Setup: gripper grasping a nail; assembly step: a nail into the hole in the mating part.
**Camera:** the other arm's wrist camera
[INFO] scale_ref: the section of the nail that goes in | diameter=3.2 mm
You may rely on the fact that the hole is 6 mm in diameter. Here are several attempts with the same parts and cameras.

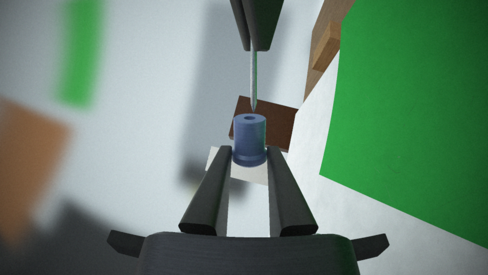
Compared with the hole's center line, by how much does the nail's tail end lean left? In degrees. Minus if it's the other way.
0
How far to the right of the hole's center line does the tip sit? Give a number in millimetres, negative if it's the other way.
2.0
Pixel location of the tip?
[253, 112]
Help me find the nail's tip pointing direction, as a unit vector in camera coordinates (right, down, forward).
[0.01, 0.92, 0.38]

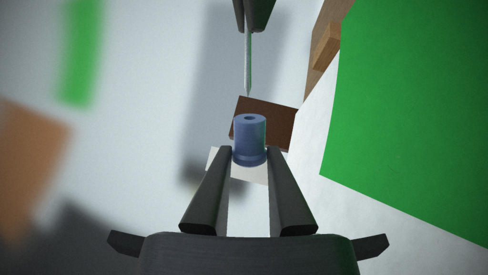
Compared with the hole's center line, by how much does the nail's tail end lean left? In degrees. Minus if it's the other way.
0
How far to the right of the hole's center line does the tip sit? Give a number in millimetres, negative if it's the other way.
-0.9
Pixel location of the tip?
[247, 96]
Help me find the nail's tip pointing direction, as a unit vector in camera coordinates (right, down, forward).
[0.00, 0.92, 0.40]
